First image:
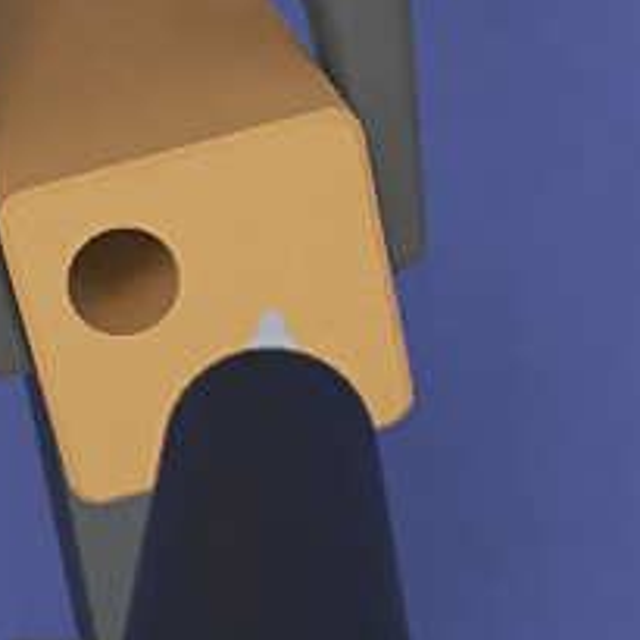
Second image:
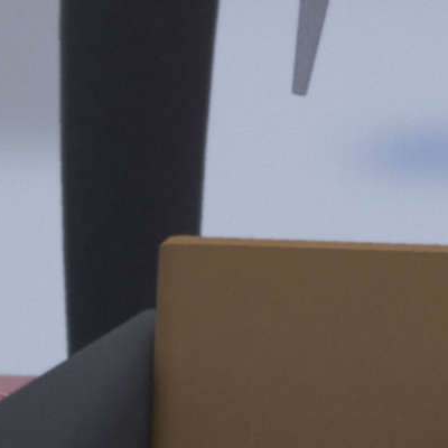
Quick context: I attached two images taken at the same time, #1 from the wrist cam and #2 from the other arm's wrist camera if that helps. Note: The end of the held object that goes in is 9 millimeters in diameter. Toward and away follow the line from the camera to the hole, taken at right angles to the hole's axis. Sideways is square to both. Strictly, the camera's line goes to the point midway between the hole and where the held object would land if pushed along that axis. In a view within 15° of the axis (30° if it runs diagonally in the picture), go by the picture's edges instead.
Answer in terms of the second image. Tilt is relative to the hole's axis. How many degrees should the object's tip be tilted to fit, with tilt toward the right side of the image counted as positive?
8°
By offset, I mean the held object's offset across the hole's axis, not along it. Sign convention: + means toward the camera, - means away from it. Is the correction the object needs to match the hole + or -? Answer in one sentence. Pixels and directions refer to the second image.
The correction is -.
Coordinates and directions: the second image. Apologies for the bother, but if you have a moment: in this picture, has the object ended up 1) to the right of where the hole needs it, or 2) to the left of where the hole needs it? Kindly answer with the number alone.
2
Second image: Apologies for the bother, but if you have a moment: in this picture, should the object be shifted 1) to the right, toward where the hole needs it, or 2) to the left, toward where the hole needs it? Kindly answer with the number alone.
1
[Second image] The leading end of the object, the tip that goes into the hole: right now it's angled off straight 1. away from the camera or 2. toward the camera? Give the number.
1
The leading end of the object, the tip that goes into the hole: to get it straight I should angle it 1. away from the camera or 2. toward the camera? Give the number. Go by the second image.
2
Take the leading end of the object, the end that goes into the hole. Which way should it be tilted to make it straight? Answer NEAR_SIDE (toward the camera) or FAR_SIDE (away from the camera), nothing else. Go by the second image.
NEAR_SIDE
